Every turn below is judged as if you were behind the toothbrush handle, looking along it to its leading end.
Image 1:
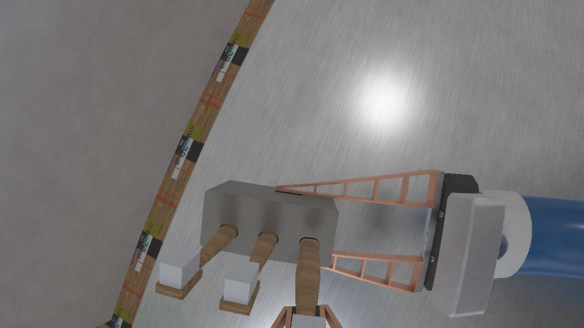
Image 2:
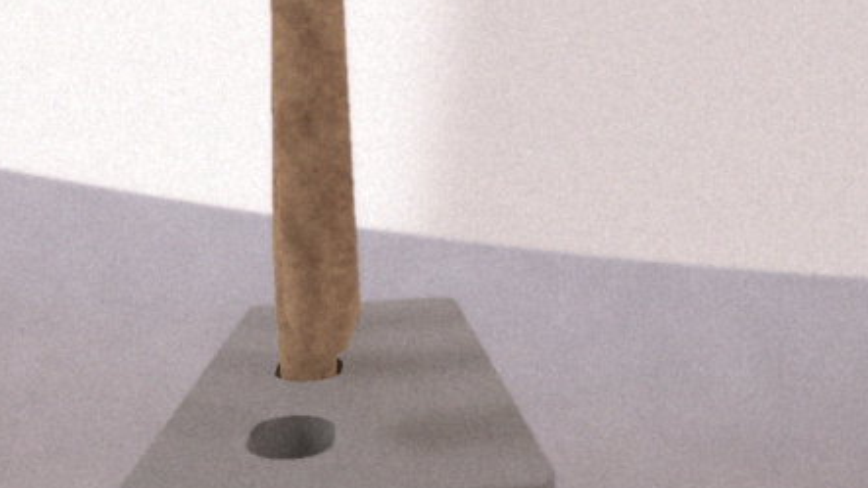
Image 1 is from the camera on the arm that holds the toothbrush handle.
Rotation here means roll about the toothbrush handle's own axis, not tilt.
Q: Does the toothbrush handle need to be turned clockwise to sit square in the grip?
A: no
